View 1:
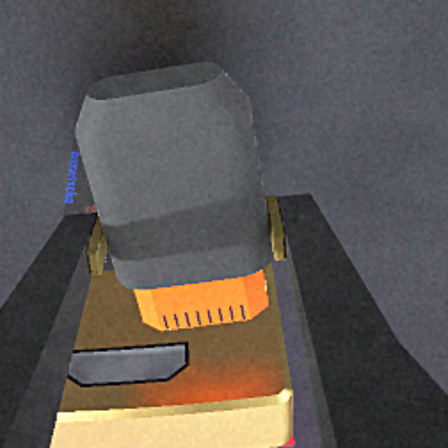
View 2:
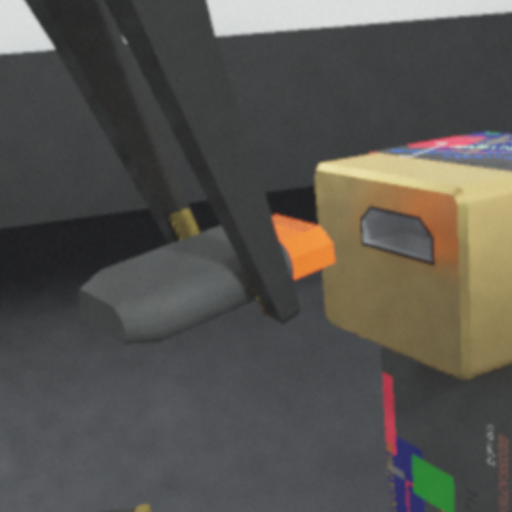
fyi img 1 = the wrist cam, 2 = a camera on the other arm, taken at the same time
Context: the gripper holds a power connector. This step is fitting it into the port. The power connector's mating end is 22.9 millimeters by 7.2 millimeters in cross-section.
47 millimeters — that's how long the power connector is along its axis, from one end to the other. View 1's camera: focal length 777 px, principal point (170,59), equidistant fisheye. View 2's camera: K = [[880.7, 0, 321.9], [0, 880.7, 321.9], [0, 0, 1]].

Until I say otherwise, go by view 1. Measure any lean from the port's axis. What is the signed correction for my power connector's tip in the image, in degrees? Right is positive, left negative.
-3°
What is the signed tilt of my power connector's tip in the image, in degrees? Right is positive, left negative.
3°
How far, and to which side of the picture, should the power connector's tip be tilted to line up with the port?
3° to the left
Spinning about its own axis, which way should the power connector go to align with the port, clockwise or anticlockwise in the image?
It should go anticlockwise.
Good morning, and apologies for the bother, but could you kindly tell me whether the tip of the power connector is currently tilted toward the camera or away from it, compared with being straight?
Toward
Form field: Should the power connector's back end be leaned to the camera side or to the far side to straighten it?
The back end should be leaned 8° to the camera side.
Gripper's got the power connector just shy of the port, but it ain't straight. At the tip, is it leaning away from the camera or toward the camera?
Toward
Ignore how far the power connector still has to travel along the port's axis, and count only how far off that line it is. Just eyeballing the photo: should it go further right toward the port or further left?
It should go further left.
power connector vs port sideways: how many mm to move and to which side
16.8 mm, left
